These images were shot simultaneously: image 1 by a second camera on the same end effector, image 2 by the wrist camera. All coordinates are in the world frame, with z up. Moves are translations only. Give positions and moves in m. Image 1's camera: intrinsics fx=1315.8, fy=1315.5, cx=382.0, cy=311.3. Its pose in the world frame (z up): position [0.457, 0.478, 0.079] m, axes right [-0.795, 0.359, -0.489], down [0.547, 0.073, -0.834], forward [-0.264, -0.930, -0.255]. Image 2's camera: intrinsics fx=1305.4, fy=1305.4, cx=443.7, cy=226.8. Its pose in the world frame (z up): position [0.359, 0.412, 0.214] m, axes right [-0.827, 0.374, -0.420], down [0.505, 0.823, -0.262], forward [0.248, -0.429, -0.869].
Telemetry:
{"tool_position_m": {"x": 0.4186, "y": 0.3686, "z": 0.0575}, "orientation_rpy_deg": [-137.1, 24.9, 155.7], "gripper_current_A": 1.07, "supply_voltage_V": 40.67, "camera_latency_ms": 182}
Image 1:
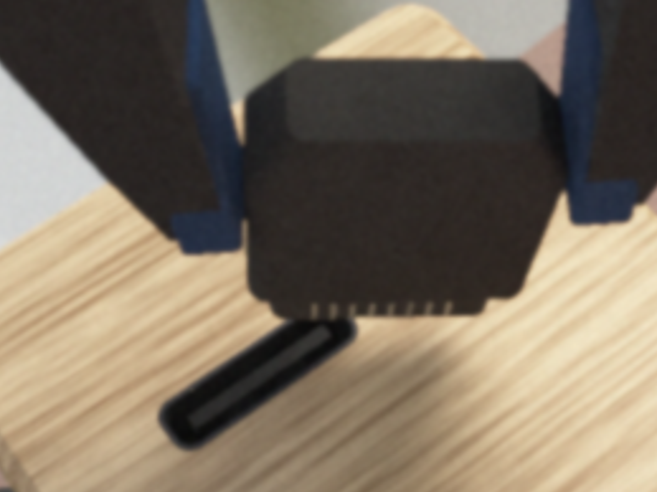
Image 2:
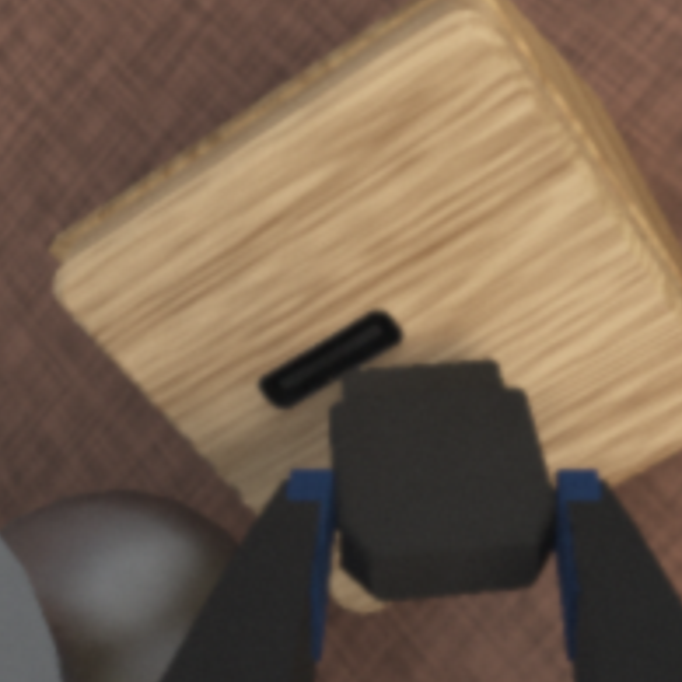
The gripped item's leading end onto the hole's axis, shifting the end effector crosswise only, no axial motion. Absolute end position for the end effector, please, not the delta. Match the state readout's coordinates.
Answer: {"x": 0.4319, "y": 0.3651, "z": 0.0615}
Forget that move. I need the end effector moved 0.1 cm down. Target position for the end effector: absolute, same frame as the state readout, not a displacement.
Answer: {"x": 0.4186, "y": 0.3686, "z": 0.0565}
